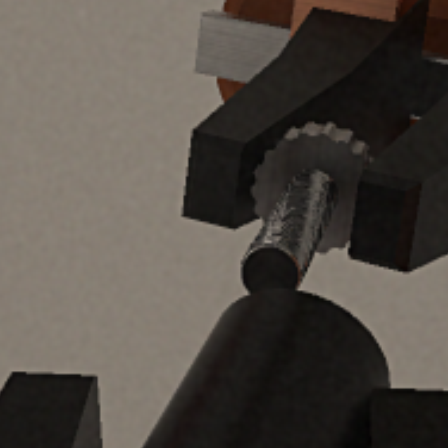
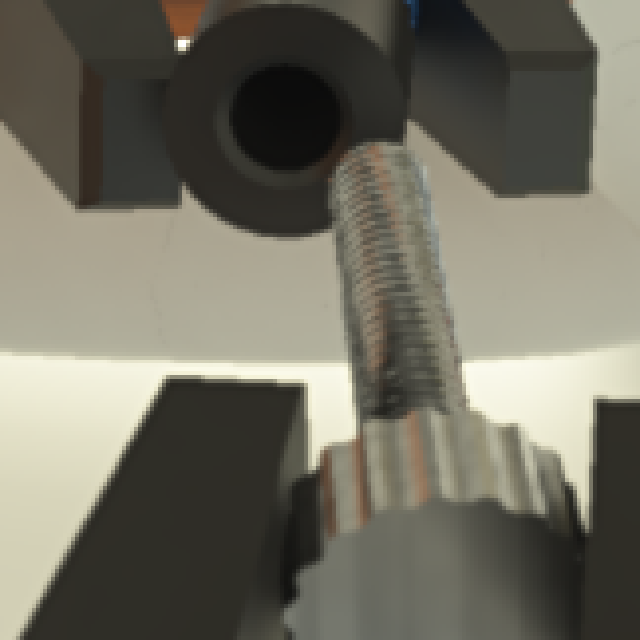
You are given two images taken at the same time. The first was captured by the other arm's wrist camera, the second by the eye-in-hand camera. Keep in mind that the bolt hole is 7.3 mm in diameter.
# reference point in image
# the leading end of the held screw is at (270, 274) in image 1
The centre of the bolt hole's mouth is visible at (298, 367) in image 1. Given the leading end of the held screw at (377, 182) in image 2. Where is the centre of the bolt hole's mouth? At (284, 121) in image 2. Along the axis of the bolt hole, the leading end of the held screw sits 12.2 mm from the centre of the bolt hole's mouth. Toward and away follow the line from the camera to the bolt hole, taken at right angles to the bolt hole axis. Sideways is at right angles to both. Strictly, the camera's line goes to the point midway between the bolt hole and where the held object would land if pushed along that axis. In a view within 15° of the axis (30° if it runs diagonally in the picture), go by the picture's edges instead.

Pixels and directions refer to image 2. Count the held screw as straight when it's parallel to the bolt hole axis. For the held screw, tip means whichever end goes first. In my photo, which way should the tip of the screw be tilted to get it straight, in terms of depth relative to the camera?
Away from the camera
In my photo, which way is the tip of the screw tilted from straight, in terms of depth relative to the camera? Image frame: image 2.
Toward the camera
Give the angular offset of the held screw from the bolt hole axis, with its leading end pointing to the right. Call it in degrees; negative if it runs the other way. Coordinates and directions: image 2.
-10
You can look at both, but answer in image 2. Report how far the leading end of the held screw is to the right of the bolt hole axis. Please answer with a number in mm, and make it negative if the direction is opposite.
+6
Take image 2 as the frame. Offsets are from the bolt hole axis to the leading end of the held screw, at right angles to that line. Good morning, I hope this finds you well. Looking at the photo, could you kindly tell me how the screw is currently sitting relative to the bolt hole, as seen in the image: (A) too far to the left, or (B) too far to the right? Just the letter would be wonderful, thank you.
B
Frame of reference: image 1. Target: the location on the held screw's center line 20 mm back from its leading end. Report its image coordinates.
(301, 216)
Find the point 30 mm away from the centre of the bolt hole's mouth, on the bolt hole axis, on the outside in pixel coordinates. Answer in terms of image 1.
(383, 193)
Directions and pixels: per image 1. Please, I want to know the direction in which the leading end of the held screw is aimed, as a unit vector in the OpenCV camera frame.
[-0.18, 0.20, -0.96]
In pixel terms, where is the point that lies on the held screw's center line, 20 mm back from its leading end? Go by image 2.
(410, 399)
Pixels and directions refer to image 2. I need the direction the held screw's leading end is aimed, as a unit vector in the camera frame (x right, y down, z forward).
[-0.13, -0.45, 0.88]
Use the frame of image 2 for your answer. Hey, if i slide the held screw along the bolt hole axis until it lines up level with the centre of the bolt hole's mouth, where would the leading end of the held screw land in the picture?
(385, 124)
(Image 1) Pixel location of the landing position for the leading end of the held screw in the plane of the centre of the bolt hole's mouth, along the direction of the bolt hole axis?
(226, 351)
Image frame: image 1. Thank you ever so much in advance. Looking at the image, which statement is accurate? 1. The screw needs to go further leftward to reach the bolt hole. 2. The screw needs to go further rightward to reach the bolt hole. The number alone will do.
2
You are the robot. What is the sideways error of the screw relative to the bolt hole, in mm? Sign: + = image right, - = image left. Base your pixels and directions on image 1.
-6 mm
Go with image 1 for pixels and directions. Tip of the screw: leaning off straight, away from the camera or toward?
Toward
